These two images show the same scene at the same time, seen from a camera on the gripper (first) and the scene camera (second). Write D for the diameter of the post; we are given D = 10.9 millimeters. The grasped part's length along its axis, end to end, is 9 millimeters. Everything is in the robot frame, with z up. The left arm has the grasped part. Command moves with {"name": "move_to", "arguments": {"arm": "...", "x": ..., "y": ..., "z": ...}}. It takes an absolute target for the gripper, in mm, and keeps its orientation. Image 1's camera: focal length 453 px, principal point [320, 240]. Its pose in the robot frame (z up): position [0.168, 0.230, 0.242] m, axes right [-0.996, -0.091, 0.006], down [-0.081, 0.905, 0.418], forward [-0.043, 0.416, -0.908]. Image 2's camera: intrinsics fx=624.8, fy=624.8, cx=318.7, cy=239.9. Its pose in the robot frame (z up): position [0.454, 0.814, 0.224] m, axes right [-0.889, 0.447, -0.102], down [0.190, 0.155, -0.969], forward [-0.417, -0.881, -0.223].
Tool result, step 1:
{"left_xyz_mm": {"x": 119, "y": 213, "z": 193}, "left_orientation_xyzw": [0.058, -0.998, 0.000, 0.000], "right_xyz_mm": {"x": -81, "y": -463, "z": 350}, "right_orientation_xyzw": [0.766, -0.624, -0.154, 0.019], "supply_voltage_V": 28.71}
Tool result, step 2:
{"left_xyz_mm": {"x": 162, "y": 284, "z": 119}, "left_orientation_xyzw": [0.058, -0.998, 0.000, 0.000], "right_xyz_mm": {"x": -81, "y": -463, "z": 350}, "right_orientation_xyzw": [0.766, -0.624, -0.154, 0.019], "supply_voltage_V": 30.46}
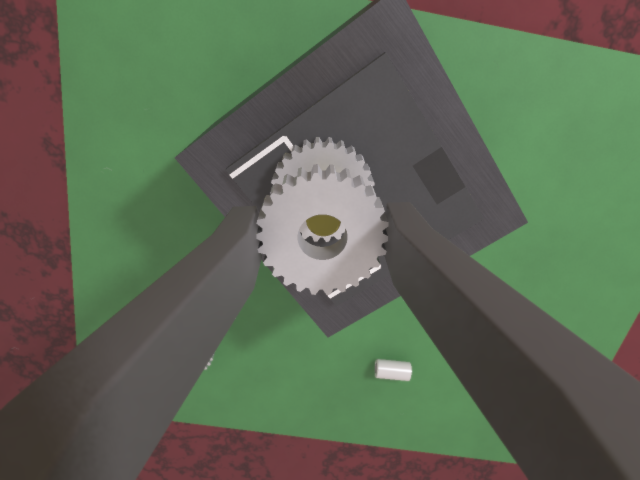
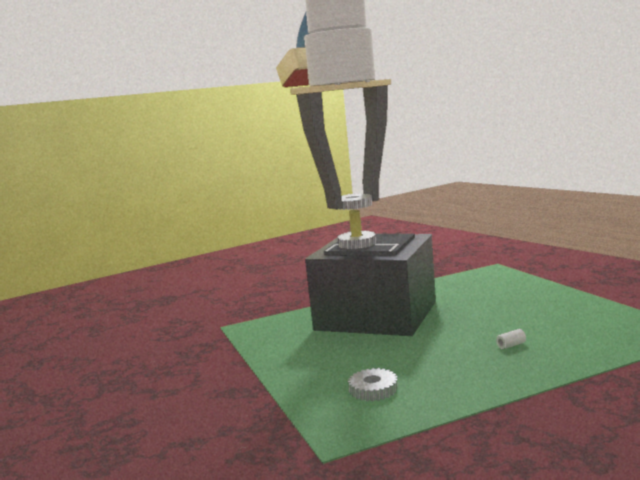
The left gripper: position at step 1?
{"x": 119, "y": 213, "z": 193}
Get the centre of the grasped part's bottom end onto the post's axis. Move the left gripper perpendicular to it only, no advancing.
{"name": "move_to", "arguments": {"arm": "left", "x": 161, "y": 284, "z": 119}}
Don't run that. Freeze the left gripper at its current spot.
{"name": "move_to", "arguments": {"arm": "left", "x": 162, "y": 284, "z": 119}}
